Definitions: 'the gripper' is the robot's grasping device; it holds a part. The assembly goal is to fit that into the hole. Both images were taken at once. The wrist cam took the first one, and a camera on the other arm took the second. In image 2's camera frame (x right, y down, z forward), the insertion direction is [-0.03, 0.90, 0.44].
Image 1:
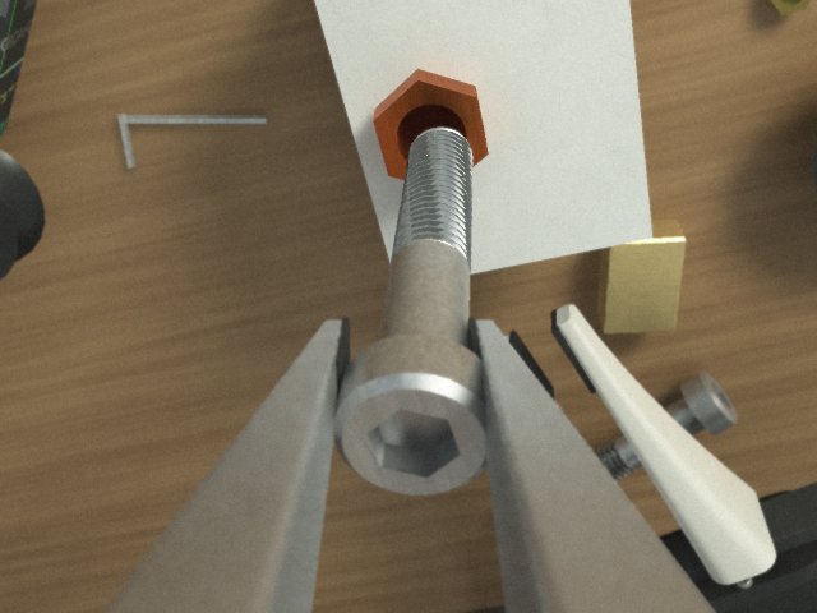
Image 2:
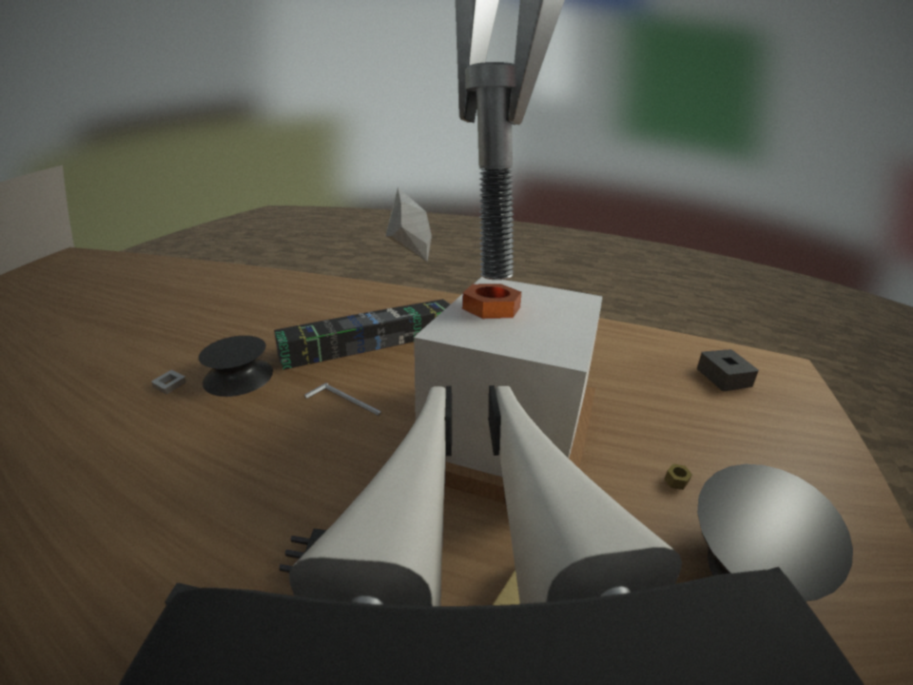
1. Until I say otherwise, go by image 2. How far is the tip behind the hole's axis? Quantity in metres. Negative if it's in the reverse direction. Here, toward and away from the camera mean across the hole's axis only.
-0.0018
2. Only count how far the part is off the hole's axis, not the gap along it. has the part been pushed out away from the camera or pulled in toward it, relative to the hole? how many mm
pulled in toward the camera, 1.8 mm
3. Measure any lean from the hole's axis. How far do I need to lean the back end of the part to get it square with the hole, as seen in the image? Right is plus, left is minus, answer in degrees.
4°
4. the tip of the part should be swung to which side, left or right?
left
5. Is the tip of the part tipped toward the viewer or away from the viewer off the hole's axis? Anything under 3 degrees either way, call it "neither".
neither
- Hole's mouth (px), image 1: (431, 137)
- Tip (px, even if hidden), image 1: (440, 156)
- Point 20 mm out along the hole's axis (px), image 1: (432, 171)
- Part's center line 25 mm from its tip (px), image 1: (436, 205)
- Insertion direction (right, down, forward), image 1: [0.01, -0.55, 0.84]
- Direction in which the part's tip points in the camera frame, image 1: [0.07, -0.57, 0.82]
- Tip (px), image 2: (496, 275)
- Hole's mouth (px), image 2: (492, 292)
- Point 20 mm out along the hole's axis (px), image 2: (495, 253)
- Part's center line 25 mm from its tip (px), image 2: (496, 224)
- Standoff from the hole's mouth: 0.0093 m
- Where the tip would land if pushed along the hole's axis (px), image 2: (495, 293)
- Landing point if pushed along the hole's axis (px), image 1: (440, 141)
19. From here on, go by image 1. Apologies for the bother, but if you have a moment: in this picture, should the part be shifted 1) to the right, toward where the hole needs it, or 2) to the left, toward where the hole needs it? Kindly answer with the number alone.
2
